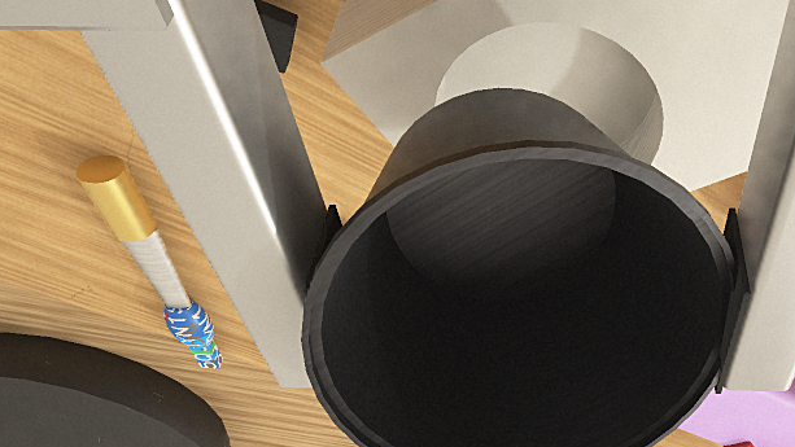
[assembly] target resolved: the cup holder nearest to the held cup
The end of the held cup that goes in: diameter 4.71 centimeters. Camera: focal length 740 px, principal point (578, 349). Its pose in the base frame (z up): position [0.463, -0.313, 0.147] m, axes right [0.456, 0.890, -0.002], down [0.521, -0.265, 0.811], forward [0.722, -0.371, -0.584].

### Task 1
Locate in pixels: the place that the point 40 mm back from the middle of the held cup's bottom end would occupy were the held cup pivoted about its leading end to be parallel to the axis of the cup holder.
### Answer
(488, 372)
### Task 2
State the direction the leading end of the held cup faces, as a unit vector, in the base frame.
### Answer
[0.12, -0.26, -0.96]
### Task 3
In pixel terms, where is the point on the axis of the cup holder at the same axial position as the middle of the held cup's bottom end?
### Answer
(546, 204)
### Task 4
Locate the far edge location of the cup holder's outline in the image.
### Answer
(541, 212)
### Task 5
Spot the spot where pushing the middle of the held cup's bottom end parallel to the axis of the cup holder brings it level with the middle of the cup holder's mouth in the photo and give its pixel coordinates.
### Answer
(509, 130)
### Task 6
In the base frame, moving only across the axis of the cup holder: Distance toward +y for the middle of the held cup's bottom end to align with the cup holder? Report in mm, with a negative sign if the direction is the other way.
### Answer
7.7
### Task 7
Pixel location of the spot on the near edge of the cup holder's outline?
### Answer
(558, 23)
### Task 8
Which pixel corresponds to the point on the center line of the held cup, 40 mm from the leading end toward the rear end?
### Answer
(528, 331)
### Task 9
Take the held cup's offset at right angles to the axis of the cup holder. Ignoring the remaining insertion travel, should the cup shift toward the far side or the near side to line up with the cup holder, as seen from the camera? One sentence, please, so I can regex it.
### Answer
It should shift toward the near side.
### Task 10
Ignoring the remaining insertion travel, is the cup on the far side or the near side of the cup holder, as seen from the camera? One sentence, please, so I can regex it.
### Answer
It is on the far side.
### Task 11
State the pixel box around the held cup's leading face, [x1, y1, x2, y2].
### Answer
[380, 88, 619, 300]
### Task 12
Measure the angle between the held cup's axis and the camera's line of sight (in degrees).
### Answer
30 deg
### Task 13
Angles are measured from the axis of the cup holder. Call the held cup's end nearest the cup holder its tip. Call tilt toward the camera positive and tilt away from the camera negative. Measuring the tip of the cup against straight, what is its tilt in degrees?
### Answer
-14°
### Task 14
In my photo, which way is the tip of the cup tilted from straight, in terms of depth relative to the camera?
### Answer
Away from the camera
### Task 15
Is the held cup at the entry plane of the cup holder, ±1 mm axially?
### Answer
No
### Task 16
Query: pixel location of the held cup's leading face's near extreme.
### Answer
(503, 88)
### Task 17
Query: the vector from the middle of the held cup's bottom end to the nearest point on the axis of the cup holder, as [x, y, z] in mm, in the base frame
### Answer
[3.8, 7.7, 0.0]
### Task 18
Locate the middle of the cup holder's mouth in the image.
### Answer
(549, 129)
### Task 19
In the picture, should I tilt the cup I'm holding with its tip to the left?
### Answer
No
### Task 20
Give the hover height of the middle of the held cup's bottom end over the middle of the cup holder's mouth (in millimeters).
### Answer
23.3 mm
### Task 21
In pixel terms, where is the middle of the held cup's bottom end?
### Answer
(503, 205)
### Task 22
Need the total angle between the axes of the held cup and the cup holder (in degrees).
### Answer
17 deg
